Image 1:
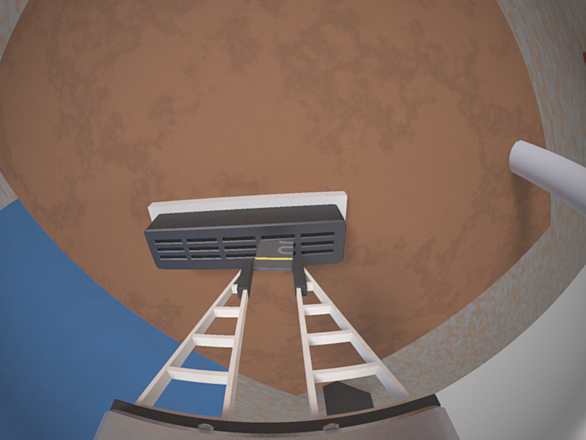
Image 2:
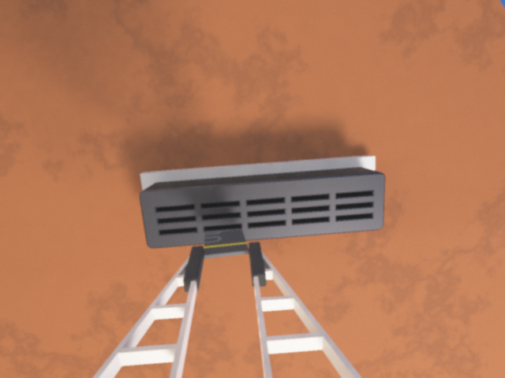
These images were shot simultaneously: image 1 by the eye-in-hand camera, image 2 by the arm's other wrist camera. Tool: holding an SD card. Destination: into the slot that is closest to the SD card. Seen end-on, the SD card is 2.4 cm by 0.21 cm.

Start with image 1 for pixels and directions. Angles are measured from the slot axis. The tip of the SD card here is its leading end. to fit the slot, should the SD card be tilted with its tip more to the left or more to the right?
left
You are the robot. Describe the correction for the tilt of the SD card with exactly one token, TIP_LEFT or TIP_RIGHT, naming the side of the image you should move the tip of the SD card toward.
TIP_LEFT
